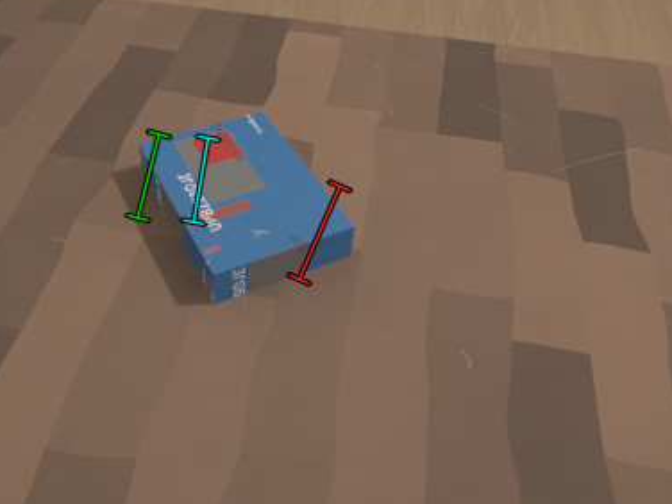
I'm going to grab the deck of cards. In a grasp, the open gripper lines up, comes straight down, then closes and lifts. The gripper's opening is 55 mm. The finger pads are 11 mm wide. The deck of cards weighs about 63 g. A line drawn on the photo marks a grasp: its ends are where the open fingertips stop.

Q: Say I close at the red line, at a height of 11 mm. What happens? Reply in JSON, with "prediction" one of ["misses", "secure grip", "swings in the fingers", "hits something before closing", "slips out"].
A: {"prediction": "slips out"}
